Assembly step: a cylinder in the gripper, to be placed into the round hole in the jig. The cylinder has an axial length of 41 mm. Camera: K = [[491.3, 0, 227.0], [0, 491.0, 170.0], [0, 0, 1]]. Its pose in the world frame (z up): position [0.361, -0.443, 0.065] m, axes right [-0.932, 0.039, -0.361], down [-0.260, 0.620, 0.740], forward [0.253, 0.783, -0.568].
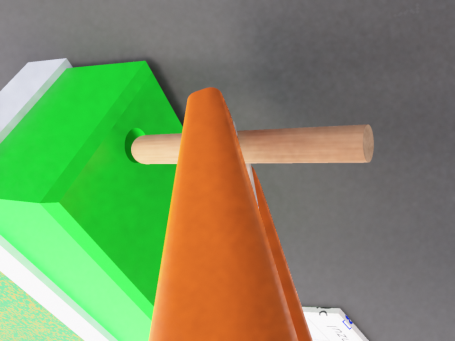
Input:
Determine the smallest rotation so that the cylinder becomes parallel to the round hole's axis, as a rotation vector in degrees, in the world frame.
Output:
[0, 0, -3]

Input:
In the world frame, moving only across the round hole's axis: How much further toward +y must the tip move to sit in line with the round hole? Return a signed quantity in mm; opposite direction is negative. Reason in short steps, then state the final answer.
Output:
Move toward the bottom of the picture ≈ -0.8 mm, along [-0.23, 0.65, 0.72]
Move further from the camera ≈ 3.6 mm, along [-0.24, 0.68, -0.69]
y: -0.8 × 0.65 + 3.6 × 0.68 = 1.9 mm
Answer: 1.9

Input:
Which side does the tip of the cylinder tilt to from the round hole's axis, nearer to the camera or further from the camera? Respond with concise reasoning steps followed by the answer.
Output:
If it were straight, the cylinder would be seen about 49° from end-on
It's seen about 47° from end-on
Its back end leans 49 - 47 = 2° nearer to the camera, so its tip points further from the camera
Answer: further

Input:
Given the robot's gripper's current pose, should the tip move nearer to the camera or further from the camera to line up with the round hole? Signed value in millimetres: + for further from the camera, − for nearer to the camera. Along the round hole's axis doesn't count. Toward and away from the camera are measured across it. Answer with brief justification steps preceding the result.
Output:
Tip at [135, 149], round hole at [136, 145]
Gap along the axis ≈ 2.9 mm
Pushed straight in, it lands at [122, 149]
Its miss has a component of 13.5 px nearer to the camera
Scale that way ≈ 3.72 px/mm
Offset = 13.5 / 3.72 = 3.6 mm
Answer: 3.6

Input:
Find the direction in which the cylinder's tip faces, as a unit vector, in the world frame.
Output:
[0.92, 0.38, 0.00]

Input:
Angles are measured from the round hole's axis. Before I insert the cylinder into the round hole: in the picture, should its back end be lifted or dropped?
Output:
Dropped

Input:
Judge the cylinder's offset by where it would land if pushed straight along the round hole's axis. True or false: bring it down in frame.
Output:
False

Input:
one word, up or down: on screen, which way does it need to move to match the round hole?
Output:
up

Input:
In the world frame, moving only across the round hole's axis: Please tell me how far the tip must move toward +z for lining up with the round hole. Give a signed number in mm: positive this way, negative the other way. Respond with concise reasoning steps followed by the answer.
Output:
Move toward the bottom of the picture ≈ -0.8 mm, along [-0.23, 0.65, 0.72]
Move further from the camera ≈ 3.6 mm, along [-0.24, 0.68, -0.69]
z: -0.8 × 0.72 + 3.6 × -0.69 = -3.1 mm
Answer: -3.1

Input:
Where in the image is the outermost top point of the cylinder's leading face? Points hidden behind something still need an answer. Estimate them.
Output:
[135, 143]

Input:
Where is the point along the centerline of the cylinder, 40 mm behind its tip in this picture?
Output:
[362, 143]

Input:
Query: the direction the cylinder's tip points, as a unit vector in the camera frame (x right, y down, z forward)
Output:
[-0.85, 0.00, 0.53]

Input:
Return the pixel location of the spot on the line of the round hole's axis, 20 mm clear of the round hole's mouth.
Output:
[230, 147]

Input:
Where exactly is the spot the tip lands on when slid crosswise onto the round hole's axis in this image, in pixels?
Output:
[148, 145]

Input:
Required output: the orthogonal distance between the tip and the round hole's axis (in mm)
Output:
3.7 mm
